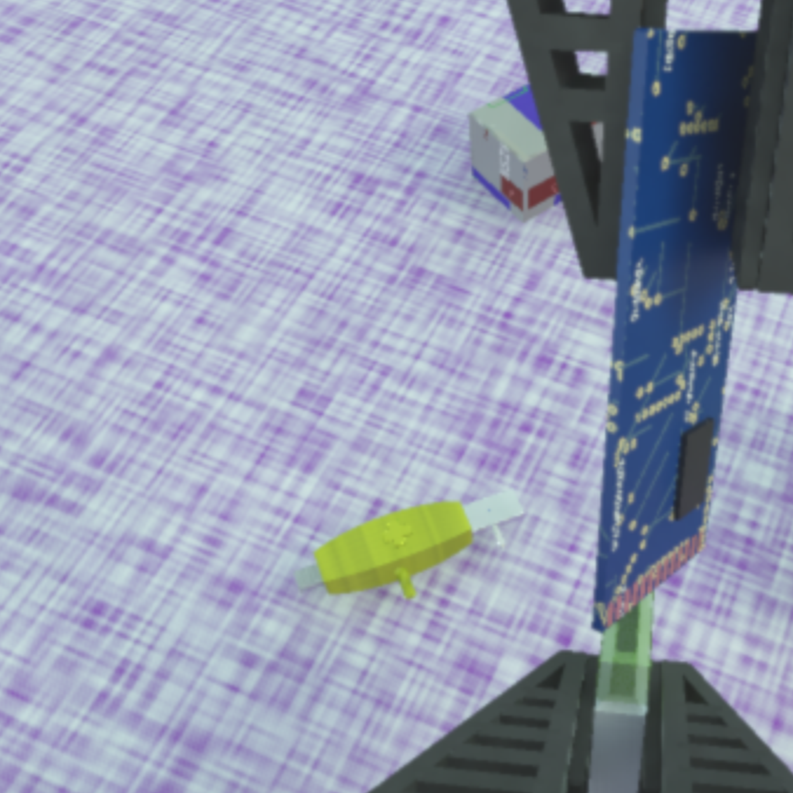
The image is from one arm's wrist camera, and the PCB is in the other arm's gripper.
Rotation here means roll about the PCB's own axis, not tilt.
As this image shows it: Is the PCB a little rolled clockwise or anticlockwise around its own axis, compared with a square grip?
Clockwise
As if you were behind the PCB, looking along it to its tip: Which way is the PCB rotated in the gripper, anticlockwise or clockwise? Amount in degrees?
Clockwise, 29°
